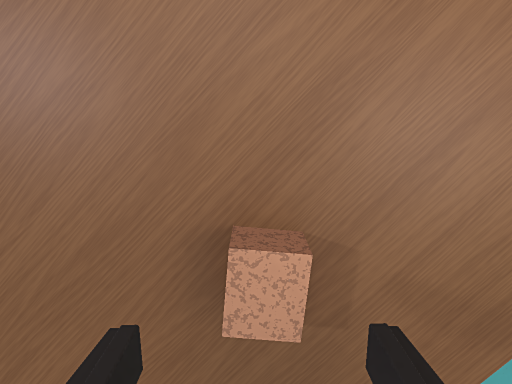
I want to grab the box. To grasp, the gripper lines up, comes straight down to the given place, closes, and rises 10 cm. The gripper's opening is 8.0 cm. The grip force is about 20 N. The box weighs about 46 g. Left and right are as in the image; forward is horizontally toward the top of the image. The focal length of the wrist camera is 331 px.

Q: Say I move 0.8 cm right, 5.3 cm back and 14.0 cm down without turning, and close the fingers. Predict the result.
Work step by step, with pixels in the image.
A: Open fingertips: (214, 287) and (313, 287)
Their height above the table: 1.4 cm
Way in: clear.
The fingers overlap it by 3.3 cm from their tips.
Width at the pads: 5.8 cm
Once gripped, the pads press on it about 5° from head-on.
Weight: about 46 g
Center of mass: (264, 280), 1.1 cm horizontally from the middle of where it's gripped
The pads can hold that.
Answer: It's held firmly, and lifts cleanly.

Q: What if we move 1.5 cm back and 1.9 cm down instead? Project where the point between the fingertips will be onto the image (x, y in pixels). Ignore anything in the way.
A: (254, 346)

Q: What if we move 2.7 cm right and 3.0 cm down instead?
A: (315, 300)
